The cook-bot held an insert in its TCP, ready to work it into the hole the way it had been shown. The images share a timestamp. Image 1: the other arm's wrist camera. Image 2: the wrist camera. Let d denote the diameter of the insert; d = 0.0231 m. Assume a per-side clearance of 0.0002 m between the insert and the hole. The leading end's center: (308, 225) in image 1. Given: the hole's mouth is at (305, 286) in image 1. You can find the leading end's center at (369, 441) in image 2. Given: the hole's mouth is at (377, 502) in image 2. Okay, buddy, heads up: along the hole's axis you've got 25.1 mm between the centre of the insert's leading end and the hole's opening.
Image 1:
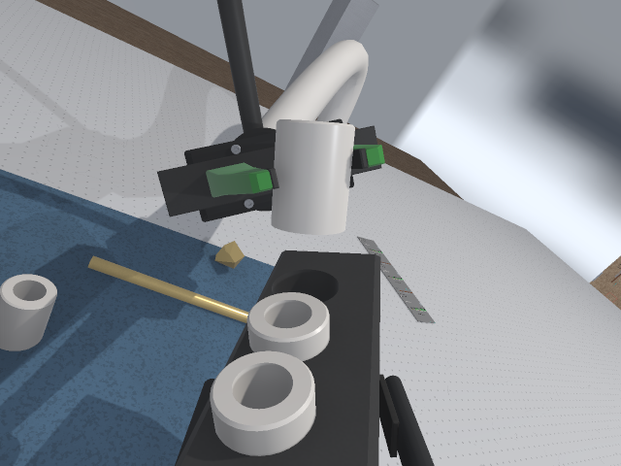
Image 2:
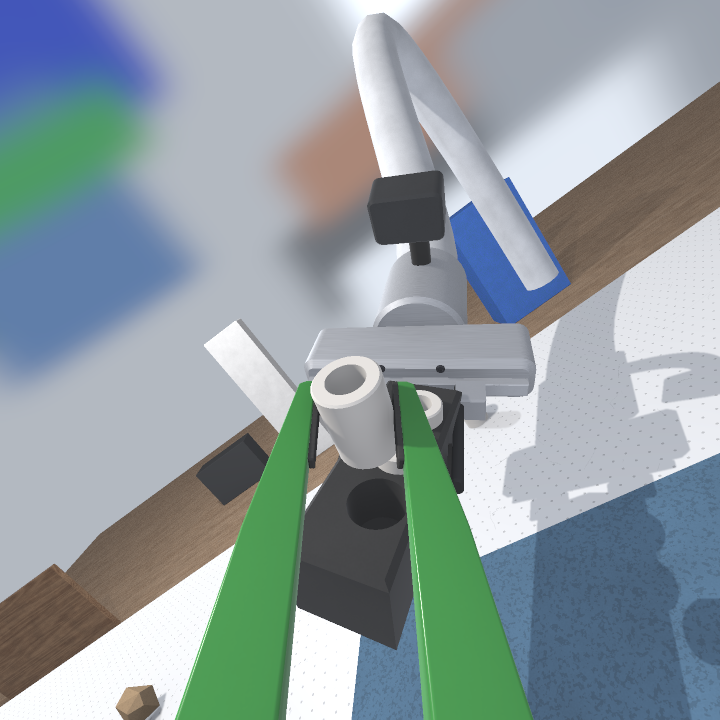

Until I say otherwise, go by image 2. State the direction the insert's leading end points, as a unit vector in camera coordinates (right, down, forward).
[0.25, 0.75, 0.62]
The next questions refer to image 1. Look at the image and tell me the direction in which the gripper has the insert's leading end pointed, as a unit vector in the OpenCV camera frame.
[-0.07, 0.97, 0.23]
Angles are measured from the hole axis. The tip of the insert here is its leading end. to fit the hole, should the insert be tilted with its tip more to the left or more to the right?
right
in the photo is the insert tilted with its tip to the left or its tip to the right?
left
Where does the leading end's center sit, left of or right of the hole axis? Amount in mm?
Right, 2 mm
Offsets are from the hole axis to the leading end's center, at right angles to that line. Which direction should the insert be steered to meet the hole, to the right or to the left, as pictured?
It should be steered to the left.
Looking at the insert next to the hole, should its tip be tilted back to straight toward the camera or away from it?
Its tip should be tilted back away from the camera.
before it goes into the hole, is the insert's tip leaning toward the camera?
yes
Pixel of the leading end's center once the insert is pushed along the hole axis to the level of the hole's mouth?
(310, 294)
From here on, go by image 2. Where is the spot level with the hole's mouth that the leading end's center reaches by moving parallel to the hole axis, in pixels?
(375, 490)
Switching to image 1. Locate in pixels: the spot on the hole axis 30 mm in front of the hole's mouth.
(301, 205)
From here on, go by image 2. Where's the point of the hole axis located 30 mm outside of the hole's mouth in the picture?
(369, 442)
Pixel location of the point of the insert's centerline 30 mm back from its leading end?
(346, 381)
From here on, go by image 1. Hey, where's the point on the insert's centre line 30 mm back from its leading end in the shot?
(315, 126)
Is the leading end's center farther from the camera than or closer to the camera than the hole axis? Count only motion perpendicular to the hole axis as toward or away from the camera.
Closer
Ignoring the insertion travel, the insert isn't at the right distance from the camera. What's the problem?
It's too close to the camera.
